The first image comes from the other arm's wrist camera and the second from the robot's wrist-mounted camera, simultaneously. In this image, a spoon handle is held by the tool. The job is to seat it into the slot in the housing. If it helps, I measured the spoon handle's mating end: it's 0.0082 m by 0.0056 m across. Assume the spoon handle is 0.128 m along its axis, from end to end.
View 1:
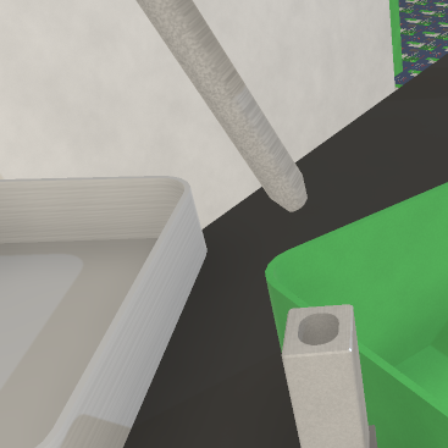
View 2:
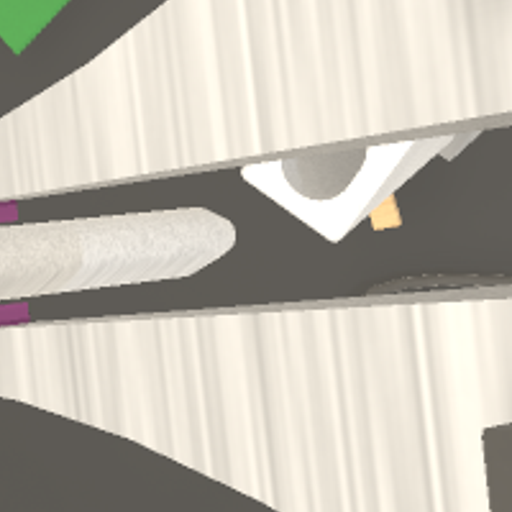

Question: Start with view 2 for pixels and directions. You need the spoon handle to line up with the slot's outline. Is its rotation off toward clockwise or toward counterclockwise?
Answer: It's off toward clockwise.
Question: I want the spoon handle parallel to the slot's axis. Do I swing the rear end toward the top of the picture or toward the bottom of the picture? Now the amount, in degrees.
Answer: Down, 8.5°
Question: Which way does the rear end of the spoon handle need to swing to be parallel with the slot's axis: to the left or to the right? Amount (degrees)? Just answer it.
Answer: Right, 20.1°
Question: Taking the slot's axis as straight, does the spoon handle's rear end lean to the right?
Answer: No
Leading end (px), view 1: (297, 203)
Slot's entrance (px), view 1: (318, 328)
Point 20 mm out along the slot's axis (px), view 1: (305, 247)
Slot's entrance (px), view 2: (323, 156)
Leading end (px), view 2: (217, 239)
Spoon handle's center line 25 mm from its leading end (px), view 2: (35, 259)
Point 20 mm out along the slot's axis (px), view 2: (253, 212)
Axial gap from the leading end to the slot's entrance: 29 mm
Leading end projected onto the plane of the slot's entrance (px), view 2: (324, 155)
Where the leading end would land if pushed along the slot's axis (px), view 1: (318, 327)
